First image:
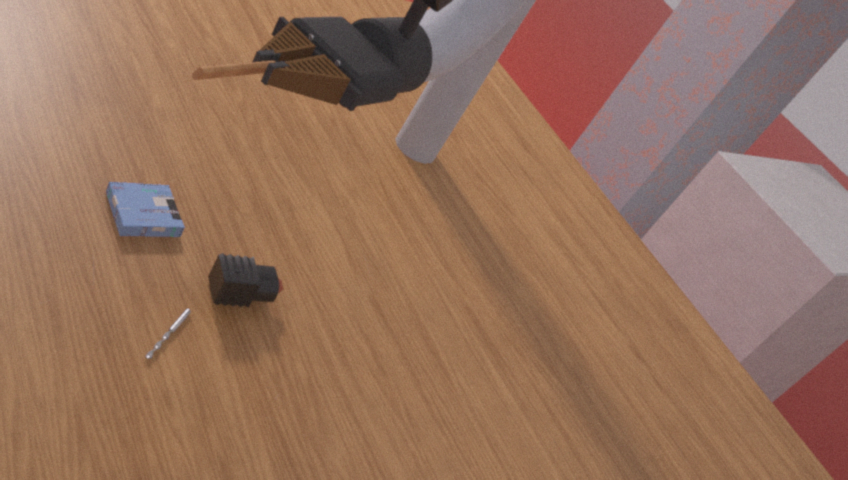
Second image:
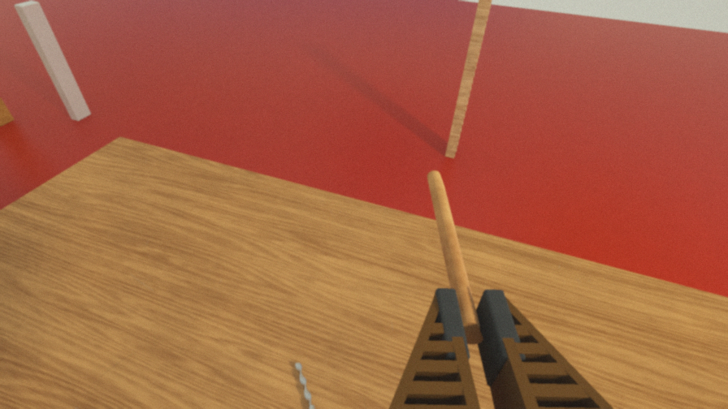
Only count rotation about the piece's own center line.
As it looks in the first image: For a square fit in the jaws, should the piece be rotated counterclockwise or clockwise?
Counterclockwise
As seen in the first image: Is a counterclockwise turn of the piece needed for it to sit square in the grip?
Yes
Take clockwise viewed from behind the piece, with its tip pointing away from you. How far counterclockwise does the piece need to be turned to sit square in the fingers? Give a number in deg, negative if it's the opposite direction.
-24
